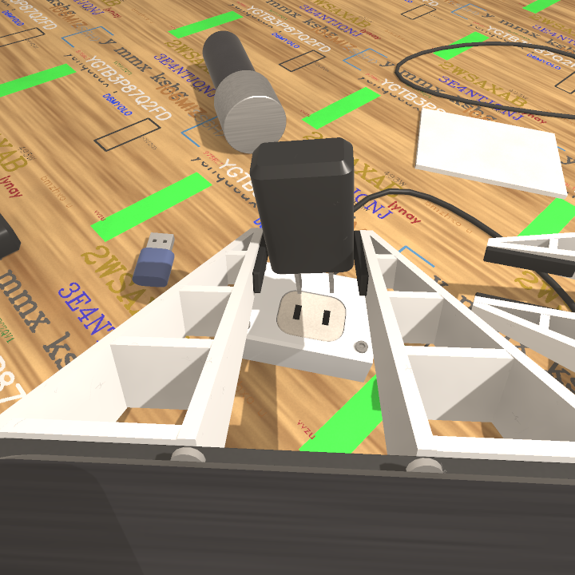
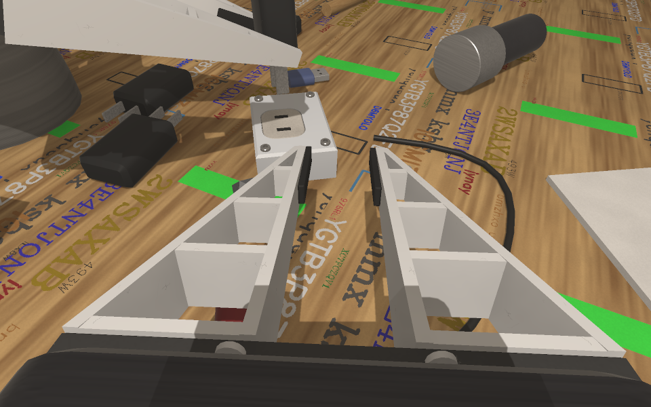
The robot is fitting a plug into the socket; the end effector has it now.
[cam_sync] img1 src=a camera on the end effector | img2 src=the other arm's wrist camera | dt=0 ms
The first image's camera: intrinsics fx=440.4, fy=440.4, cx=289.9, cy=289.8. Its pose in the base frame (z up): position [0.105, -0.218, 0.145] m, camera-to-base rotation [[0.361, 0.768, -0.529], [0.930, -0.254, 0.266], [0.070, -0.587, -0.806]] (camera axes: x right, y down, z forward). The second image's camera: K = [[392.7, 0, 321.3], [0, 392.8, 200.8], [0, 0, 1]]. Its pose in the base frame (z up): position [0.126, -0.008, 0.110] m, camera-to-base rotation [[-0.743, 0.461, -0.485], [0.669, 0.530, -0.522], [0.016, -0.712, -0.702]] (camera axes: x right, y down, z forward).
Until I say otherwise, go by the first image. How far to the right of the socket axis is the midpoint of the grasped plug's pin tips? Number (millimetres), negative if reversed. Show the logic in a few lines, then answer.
Bottom at x=315, y=287, socket at x=311, y=314
Gap along the axis ≈ 19.9 mm
Pushed straight in, it lands at x=310, y=314
Its miss has a component of 1.3 px to the left
Scale that way ≈ 2.31 px/mm
Offset = 1.3 / 2.31 = 0.6 mm
Answer: -0.6

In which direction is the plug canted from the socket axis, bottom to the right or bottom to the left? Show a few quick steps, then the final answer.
Bottom at x=315, y=287
50 mm back along its center line: x=304, y=189
If it were straight, that would be at x=334, y=190
The difference has a component of 29.8 px to the left
At about 3.27 px/mm, that's 29.8 / 3.27 = 9.1 mm
Its top leans asin(9.1 / 50) = 10° that way, so its bottom points to the right
Answer: right

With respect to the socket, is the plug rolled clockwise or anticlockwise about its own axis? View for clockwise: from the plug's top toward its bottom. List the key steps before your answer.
Across its bottom, its midline runs from x=298, y=288 to x=333, y=287
Matched to the socket, that would run from x=298, y=286 to x=333, y=288
So it's rolled about 7° anticlockwise
Answer: anticlockwise
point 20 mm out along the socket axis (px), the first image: x=317, y=287
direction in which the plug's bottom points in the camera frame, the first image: [0.11, 0.60, 0.79]
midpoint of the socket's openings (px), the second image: x=282, y=122
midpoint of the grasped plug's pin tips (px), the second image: x=280, y=89
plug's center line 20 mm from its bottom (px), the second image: x=276, y=50
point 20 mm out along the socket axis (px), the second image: x=280, y=90
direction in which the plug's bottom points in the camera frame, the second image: [0.03, 0.82, 0.57]
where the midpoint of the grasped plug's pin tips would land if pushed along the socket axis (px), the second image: x=282, y=122

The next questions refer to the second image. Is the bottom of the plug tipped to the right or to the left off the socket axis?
right

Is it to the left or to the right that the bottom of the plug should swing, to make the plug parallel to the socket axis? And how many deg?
2° left
